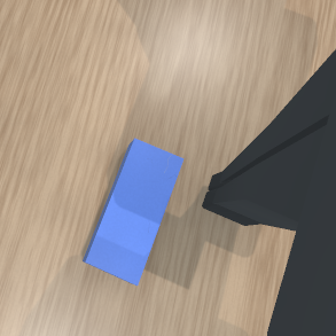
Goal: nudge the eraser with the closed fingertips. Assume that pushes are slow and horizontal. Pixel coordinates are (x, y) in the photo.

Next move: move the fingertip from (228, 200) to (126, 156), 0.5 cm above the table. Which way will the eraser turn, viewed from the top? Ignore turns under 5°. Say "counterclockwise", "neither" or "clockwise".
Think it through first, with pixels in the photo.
In the photo, it goes mostly left.
The center of mass is at (133, 210).
The push's line passes above the center of mass.
Pushing left, above the center of mass, turns it counterclockwise.
Answer: counterclockwise
